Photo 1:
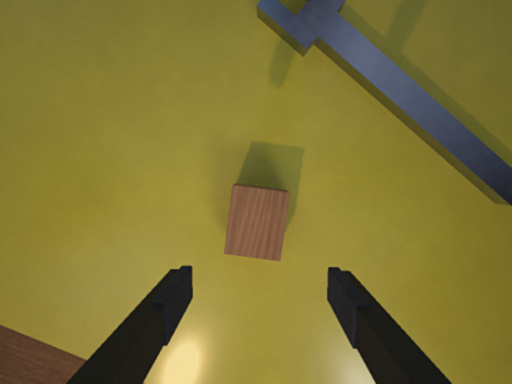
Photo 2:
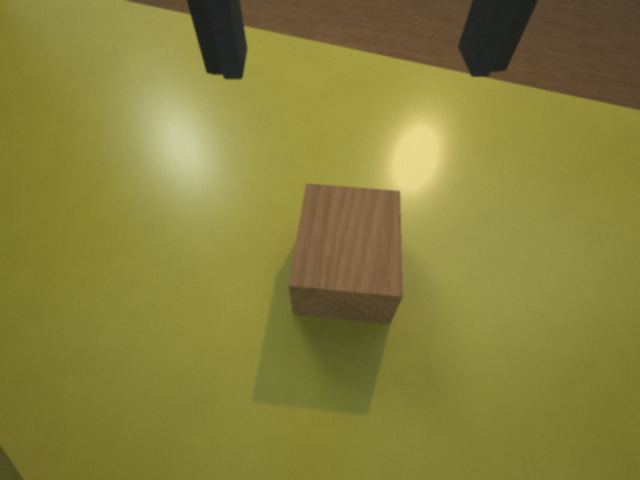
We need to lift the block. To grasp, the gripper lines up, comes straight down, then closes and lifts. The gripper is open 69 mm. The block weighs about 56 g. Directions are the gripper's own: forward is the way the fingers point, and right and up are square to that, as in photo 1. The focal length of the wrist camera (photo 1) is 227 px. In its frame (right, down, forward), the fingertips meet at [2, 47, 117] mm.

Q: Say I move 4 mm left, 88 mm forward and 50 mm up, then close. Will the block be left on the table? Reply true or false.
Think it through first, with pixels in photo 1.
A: Open fingertips: [216, 179] and [295, 179]
Their height above the table: 20 mm
Way in: clear.
The fingers overlap it by 12 mm from their tips.
They only catch its edge, so the first finger pushes it aside.
Answer: true

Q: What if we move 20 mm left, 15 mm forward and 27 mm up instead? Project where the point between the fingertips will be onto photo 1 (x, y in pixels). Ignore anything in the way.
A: [224, 224]

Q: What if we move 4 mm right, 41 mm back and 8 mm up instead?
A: [272, 320]

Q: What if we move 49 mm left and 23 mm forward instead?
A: [179, 263]

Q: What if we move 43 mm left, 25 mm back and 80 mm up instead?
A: [146, 111]

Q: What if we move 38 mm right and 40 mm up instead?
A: [335, 204]

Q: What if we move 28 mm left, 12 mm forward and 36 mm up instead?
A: [210, 208]

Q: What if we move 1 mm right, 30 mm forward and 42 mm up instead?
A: [261, 196]

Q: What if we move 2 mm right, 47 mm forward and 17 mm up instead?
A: [262, 227]
